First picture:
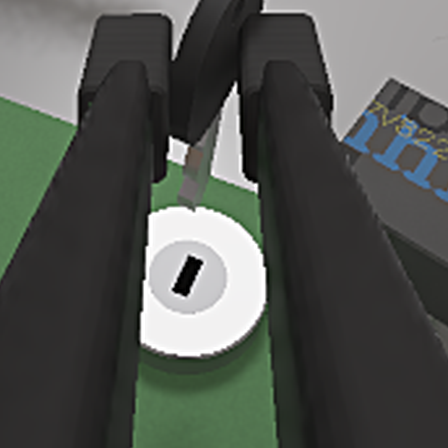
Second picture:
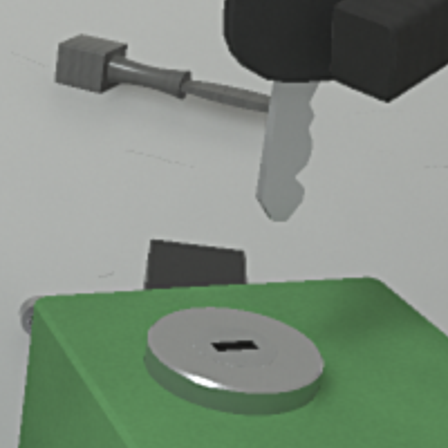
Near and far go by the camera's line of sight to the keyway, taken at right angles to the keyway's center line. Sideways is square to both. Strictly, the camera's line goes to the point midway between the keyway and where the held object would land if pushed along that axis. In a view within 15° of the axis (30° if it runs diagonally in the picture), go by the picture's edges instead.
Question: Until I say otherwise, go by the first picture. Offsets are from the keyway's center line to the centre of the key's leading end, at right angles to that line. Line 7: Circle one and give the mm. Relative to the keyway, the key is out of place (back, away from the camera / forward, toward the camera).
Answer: Forward, toward the camera, 3.0 mm
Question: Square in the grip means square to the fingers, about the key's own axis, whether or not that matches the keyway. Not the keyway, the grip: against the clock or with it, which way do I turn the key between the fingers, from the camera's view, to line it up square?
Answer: against
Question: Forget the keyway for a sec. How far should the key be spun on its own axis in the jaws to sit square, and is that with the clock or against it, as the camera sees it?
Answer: 26 degrees against the clock
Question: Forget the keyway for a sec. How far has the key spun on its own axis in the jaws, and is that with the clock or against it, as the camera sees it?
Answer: 26 degrees with the clock
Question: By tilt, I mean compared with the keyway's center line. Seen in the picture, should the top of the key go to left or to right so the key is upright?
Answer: left
